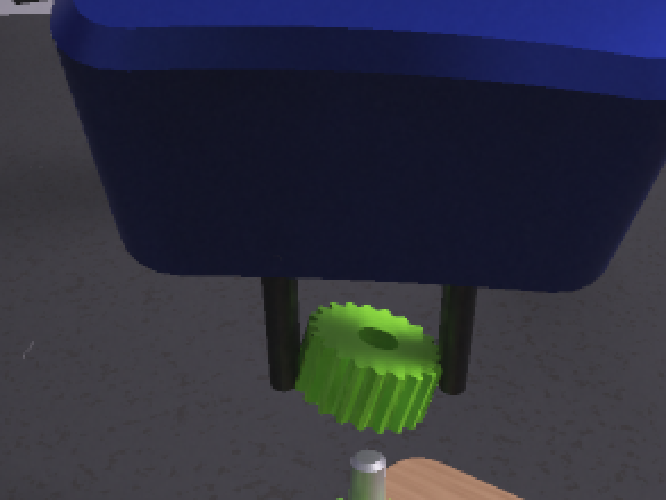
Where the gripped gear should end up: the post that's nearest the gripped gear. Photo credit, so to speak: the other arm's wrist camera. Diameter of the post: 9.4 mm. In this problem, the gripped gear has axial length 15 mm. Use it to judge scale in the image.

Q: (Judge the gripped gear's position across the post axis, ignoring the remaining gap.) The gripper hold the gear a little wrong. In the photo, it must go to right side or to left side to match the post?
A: Right side
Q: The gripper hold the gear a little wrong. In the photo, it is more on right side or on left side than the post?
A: Left side
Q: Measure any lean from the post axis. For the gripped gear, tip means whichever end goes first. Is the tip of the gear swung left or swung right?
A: It's swung left.
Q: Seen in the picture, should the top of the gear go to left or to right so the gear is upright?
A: left
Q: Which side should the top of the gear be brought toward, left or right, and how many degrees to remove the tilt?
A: Left, 16.1°
